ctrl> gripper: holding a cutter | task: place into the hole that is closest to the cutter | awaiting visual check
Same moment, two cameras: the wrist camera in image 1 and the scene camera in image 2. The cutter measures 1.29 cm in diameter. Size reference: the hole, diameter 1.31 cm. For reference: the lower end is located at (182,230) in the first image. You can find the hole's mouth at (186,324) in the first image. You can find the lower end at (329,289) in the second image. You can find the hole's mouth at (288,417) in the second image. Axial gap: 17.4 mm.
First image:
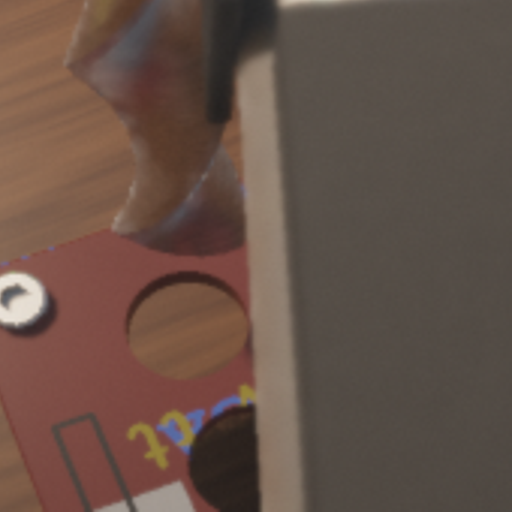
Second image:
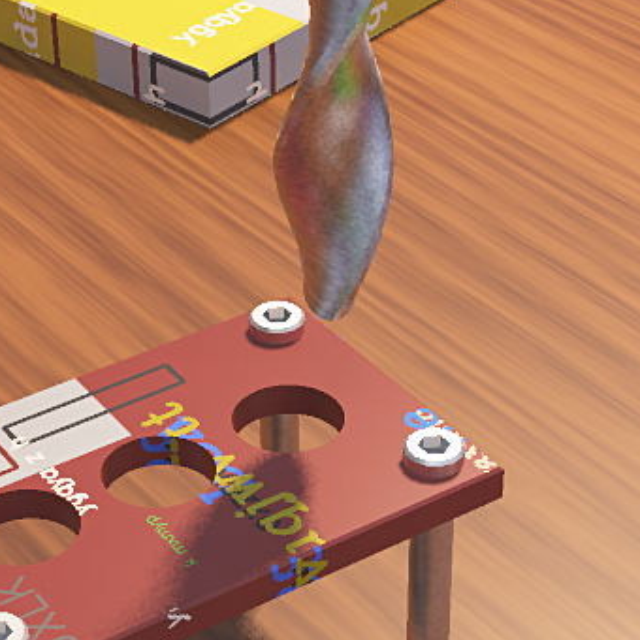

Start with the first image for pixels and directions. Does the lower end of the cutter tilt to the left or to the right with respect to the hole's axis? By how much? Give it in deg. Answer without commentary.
1 deg right

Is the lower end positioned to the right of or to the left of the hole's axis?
right
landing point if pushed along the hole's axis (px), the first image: (191,285)

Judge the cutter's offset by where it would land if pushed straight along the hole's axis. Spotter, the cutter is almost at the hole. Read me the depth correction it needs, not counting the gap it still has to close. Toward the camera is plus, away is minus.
+4.6 mm

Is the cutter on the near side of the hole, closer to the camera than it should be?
No
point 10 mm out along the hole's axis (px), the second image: (286,346)

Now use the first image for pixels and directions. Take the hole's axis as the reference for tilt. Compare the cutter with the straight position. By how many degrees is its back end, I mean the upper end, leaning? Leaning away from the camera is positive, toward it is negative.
+2°

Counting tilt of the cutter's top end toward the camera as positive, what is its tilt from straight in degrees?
-2°
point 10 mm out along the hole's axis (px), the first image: (181,296)
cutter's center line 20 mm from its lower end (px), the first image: (165,141)
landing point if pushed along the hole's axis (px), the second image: (329,415)

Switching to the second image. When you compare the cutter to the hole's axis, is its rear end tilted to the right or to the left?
right

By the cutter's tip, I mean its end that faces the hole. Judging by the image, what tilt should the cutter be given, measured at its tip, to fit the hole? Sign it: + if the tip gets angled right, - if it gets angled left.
2°
